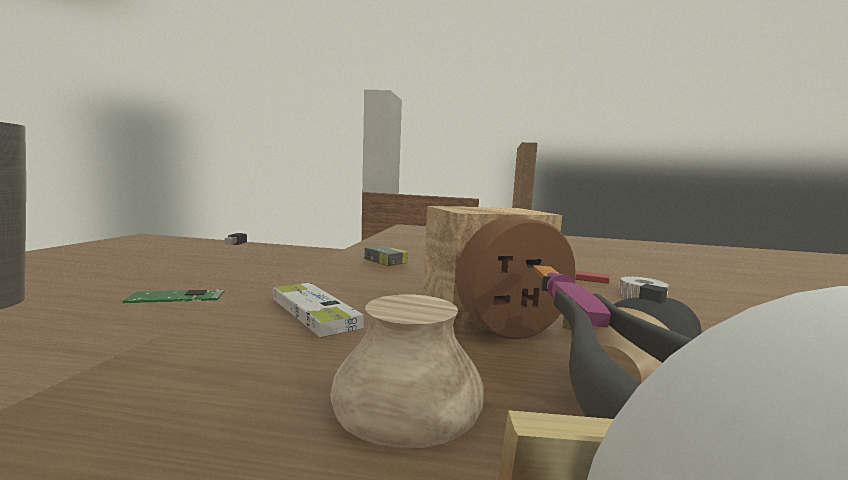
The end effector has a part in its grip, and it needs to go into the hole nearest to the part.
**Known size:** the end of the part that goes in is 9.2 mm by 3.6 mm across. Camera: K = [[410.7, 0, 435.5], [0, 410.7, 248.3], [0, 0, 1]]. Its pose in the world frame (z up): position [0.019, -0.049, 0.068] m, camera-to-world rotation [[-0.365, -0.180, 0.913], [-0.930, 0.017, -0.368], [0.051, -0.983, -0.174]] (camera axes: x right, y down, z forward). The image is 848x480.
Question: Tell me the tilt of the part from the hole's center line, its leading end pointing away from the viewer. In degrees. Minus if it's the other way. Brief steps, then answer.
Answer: Leading end at [541, 269]
50 mm back along its center line: [576, 300]
If it were straight, that would be at [617, 297]
The difference has a component of 31.0 px toward the viewer
At about 1.92 px/mm, that's 31.0 / 1.92 = 16.1 mm
Its back end leans asin(16.1 / 50) = 19° that way, so its leading end points away from the viewer
Final answer: 19
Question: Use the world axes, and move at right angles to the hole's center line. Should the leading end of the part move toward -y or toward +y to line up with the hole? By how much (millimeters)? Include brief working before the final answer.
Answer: Move toward the bottom of the picture ≈ -1.2 mm, along [0.00, 0.32, -0.95]
Move away from the viewer ≈ 3.8 mm, along [0.00, -0.95, -0.32]
y: -1.2 × 0.32 + 3.8 × -0.95 = -4.0 mm
Final answer: -y, 4.0 mm
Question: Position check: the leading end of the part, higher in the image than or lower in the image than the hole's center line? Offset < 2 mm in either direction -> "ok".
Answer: ok
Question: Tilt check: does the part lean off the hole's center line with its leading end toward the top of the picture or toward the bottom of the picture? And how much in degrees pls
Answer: up, 8°
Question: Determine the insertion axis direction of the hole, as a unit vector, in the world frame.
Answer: [1.00, 0.00, 0.00]
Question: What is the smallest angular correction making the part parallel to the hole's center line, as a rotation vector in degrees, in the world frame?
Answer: [0, 1, 20]
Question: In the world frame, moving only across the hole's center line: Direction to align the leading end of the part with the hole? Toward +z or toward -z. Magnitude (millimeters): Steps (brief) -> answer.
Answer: Move toward the bottom of the picture ≈ -1.2 mm, along [0.00, 0.32, -0.95]
Move away from the viewer ≈ 3.8 mm, along [0.00, -0.95, -0.32]
z: -1.2 × -0.95 + 3.8 × -0.32 = -0.1 mm
Final answer: -z, 0.1 mm
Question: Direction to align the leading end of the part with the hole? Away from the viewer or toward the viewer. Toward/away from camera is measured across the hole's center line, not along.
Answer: away
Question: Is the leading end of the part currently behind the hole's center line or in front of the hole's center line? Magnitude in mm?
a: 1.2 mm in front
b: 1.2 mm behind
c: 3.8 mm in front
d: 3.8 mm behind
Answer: c
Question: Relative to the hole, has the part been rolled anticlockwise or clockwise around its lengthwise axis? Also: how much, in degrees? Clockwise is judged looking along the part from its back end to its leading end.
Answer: clockwise, 2°
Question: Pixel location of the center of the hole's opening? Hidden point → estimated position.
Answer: [533, 263]
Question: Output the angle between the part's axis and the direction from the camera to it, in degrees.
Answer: 21°
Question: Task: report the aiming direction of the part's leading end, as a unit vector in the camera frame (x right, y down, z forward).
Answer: [-0.02, -0.19, 0.98]
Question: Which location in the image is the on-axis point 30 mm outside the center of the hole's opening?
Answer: [570, 277]
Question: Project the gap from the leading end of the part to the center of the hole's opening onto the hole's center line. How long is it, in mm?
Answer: 12.9 mm
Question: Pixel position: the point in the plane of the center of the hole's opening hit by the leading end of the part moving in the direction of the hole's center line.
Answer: [527, 263]
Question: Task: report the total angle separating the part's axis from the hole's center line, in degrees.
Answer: 20°
